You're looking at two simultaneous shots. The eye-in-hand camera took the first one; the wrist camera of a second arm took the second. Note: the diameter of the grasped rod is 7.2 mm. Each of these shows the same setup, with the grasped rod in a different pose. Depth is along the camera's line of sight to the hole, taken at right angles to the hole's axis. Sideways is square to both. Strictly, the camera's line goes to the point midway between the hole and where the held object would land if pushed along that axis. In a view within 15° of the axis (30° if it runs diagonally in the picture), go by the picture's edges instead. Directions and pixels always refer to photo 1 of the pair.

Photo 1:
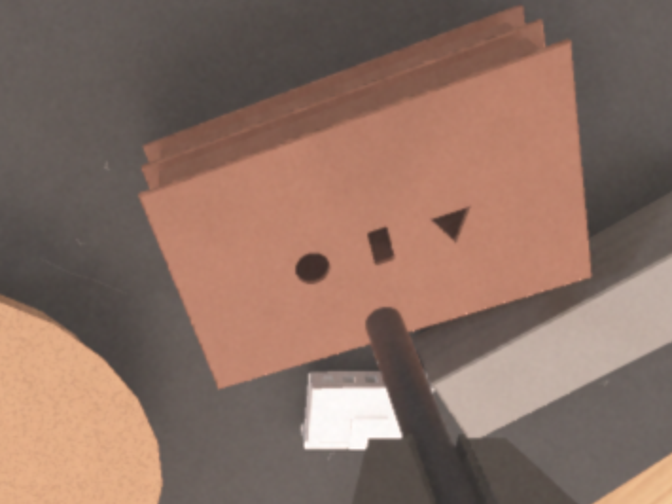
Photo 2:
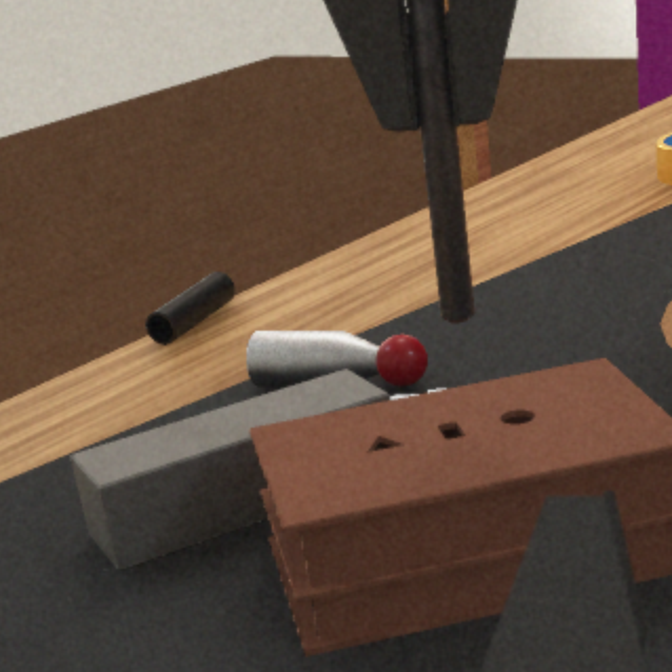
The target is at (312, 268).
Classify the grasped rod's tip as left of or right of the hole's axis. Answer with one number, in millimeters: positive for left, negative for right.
-10.3

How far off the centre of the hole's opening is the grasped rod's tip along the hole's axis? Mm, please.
23.8 mm

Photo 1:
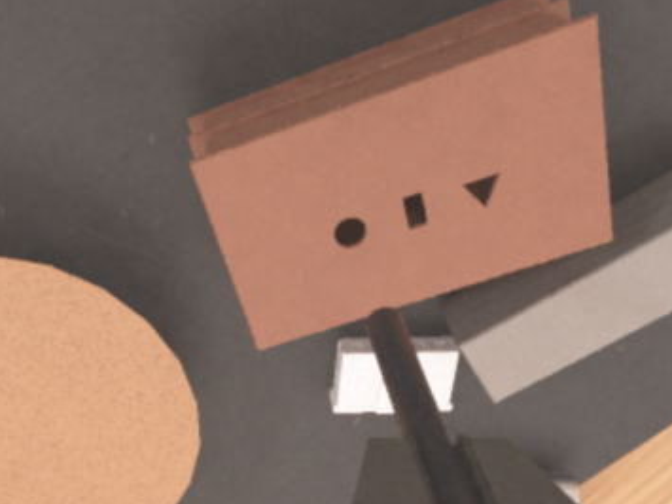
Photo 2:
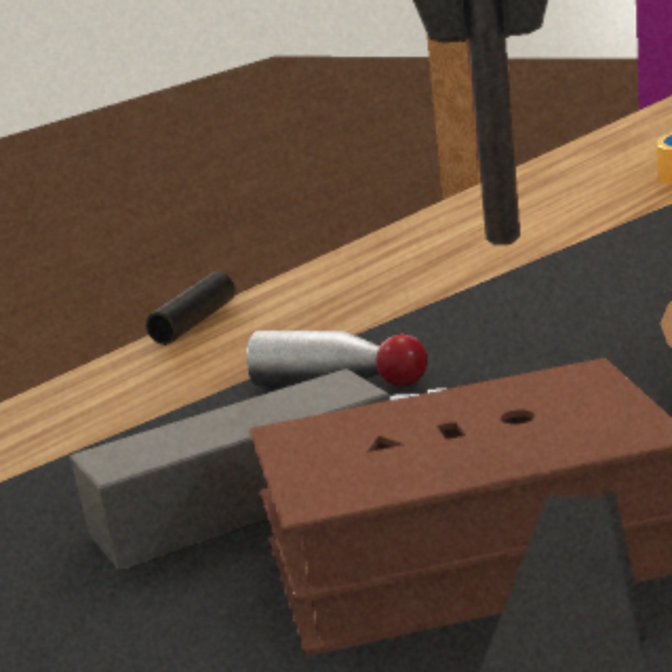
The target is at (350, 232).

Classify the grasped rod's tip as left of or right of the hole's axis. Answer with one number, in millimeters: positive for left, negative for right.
0.0

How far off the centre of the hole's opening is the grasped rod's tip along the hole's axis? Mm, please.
39.3 mm

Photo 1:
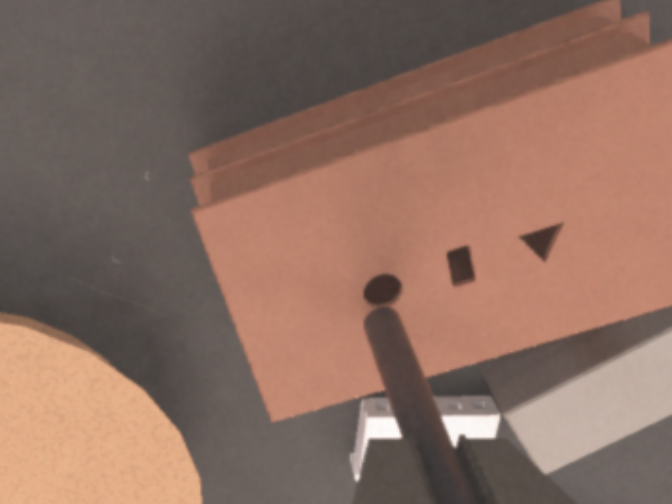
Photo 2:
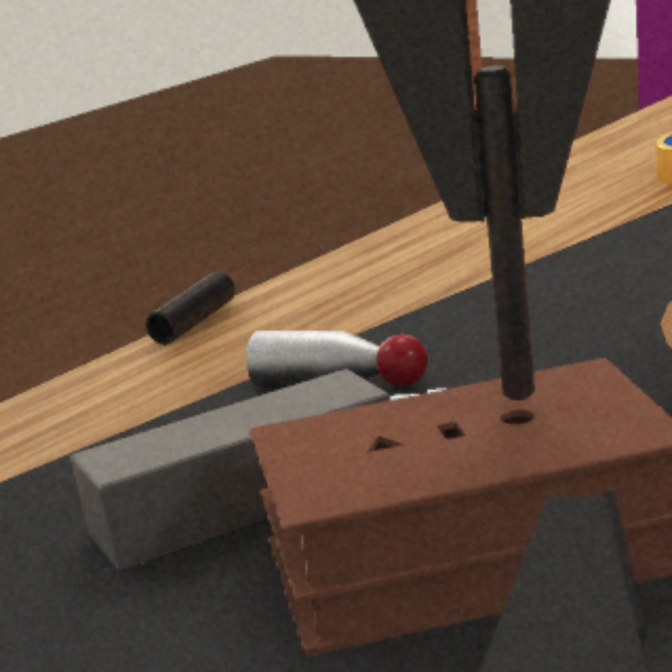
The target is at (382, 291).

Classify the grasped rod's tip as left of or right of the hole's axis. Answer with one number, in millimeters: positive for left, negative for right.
2.3

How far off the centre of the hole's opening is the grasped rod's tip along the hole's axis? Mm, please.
2.9 mm

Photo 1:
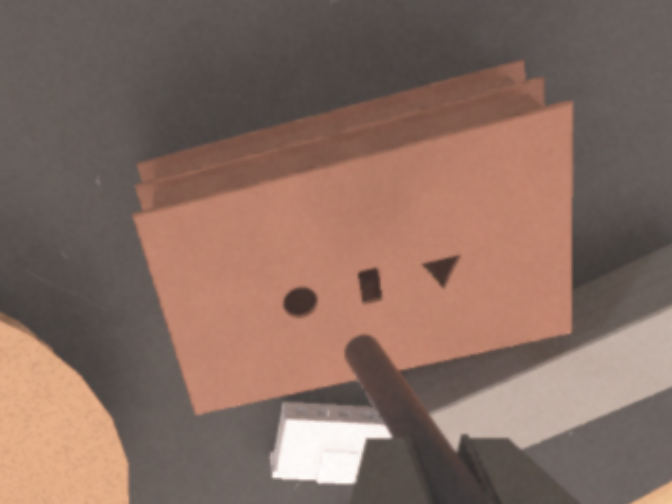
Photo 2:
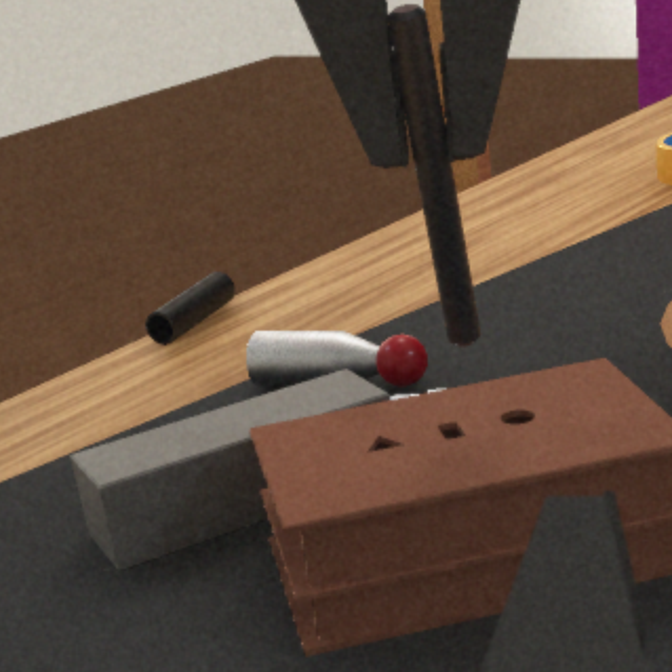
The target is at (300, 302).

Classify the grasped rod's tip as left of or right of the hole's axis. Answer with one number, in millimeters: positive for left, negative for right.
-9.2

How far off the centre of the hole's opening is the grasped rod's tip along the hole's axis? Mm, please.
18.8 mm

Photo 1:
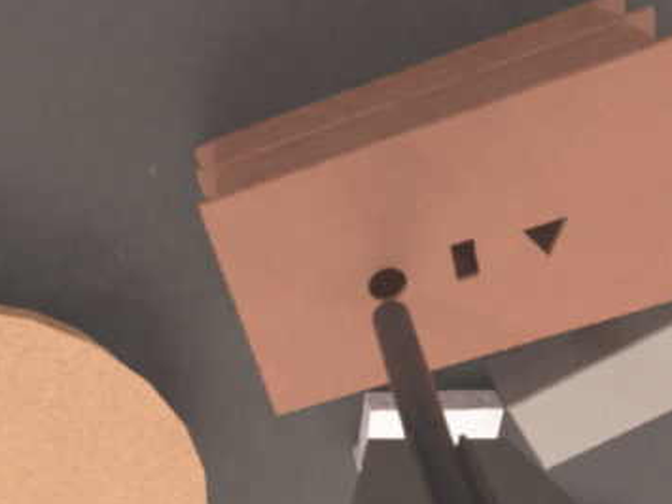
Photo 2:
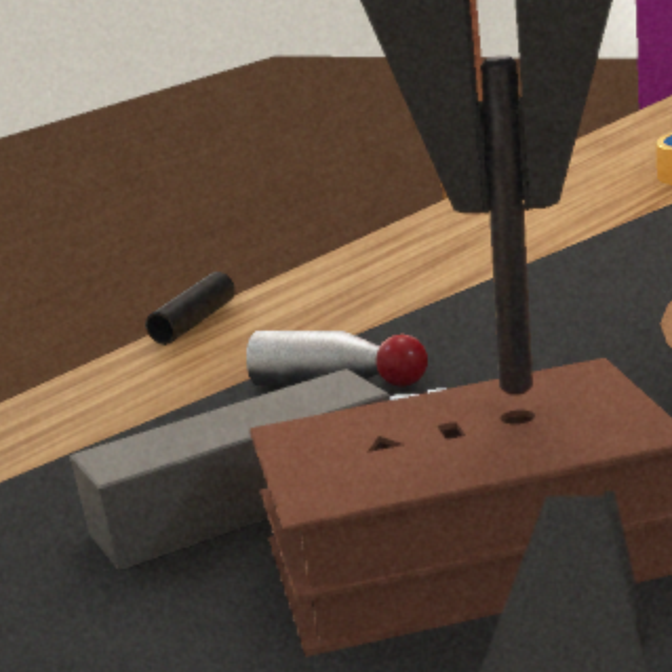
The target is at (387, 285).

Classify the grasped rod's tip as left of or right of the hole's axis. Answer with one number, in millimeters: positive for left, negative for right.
1.6

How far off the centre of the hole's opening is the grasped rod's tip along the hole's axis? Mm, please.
4.6 mm
